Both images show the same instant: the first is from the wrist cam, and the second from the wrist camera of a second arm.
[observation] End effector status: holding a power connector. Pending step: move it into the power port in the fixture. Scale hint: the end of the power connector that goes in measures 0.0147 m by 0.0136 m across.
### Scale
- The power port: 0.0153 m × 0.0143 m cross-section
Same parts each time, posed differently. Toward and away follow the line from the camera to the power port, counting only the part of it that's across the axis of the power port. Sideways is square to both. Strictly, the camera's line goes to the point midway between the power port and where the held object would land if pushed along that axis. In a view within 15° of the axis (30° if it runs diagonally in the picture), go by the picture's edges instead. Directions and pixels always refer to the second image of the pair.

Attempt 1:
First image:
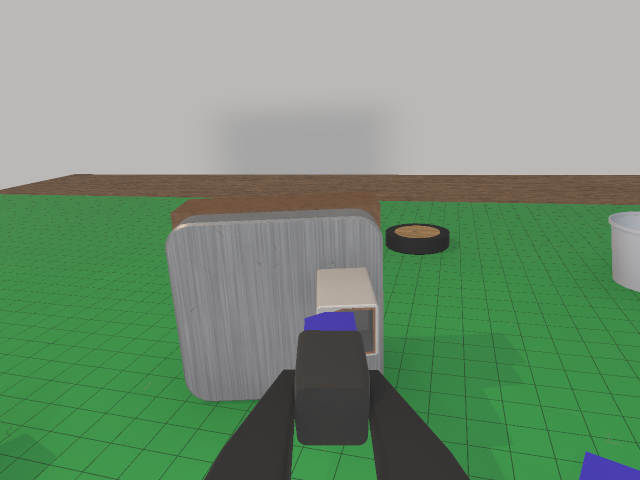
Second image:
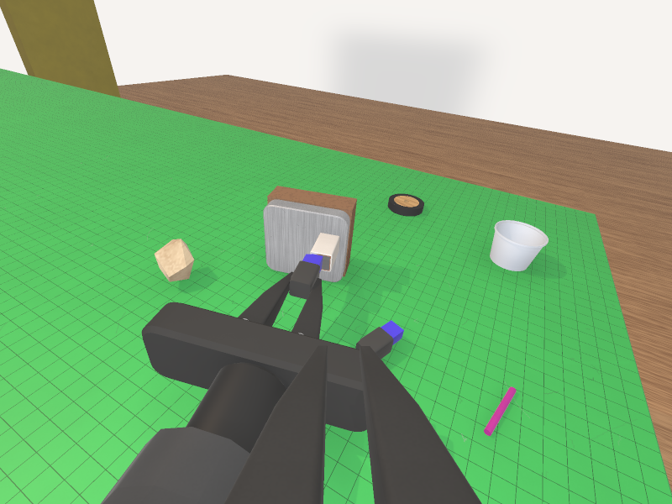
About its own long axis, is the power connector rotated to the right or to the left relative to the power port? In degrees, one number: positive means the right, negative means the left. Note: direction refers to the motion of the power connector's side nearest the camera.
3

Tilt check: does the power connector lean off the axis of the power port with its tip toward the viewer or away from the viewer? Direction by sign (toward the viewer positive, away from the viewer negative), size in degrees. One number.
0

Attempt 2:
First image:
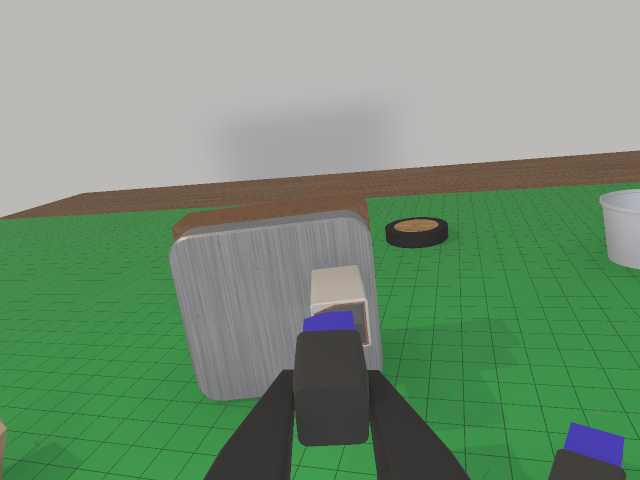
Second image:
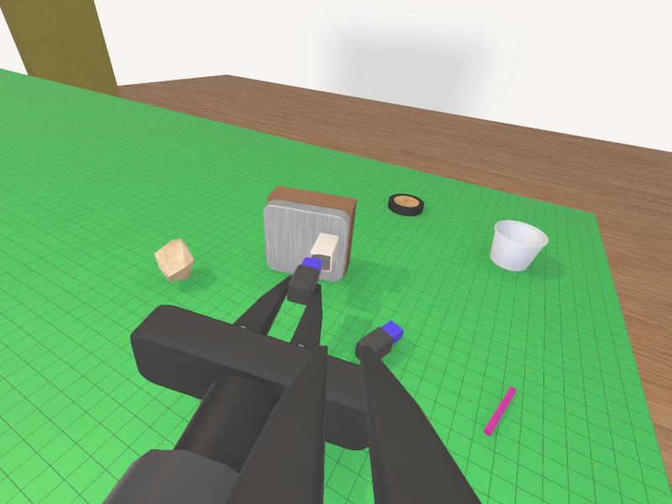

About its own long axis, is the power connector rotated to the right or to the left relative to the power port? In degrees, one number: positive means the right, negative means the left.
4

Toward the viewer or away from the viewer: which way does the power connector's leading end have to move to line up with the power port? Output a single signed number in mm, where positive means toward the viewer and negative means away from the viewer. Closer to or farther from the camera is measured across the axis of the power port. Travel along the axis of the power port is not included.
-2

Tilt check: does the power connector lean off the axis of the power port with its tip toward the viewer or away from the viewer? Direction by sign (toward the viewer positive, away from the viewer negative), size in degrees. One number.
0
